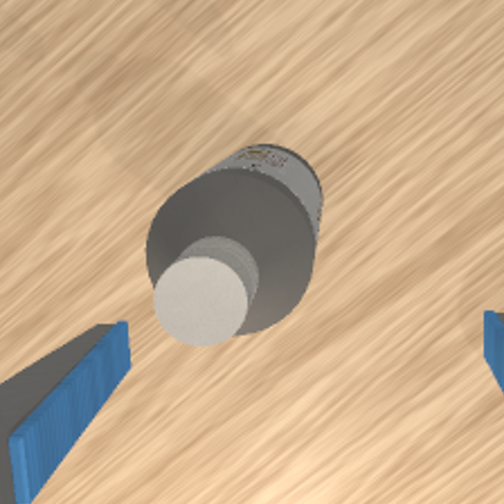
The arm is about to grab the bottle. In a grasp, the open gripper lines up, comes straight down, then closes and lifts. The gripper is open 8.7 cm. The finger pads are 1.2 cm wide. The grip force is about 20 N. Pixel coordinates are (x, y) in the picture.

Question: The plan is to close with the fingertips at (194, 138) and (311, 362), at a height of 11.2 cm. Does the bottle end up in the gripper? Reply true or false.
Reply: false
